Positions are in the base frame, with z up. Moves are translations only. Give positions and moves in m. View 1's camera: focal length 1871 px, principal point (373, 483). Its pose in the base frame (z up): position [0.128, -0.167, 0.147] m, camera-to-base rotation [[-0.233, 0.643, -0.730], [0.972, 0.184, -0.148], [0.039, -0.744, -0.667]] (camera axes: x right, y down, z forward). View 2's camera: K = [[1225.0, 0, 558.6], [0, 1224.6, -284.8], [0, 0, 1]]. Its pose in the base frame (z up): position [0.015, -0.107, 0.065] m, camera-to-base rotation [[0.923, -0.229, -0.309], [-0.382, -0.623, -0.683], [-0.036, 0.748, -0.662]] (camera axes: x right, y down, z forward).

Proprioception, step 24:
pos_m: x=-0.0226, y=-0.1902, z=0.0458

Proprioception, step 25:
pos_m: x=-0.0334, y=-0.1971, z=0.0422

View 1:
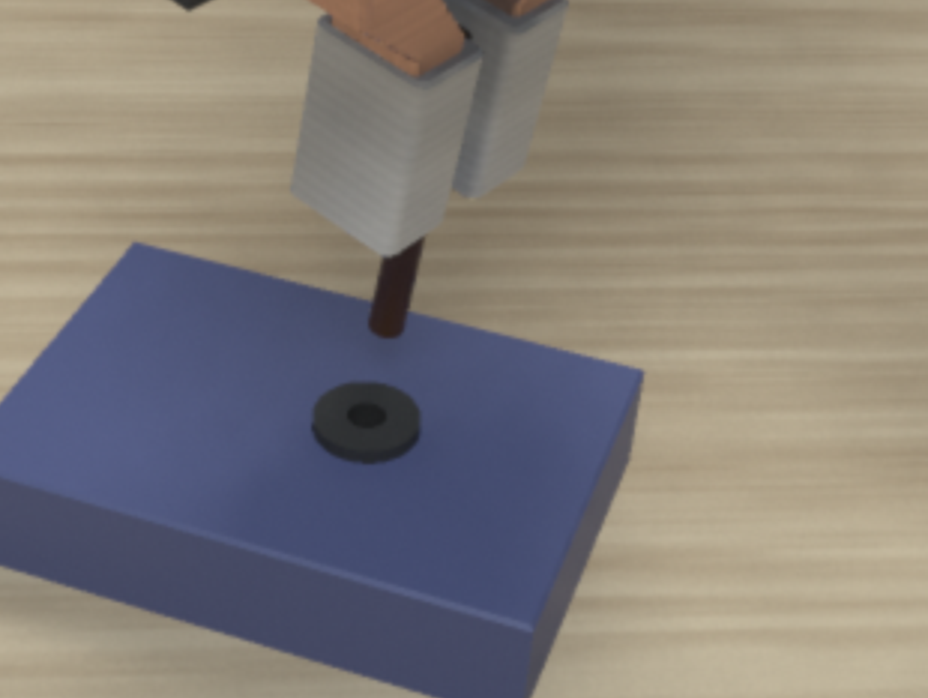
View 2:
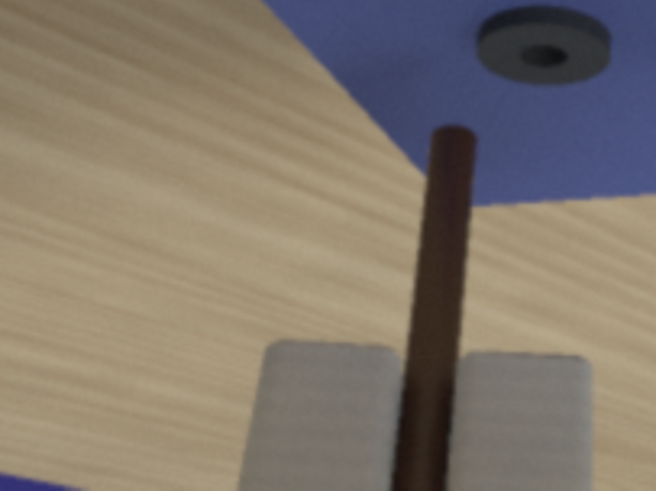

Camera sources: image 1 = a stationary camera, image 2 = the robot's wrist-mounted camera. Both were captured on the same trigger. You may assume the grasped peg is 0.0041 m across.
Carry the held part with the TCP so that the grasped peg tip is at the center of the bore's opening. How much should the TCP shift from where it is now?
x=0.0081, y=0.0000, z=-0.0063
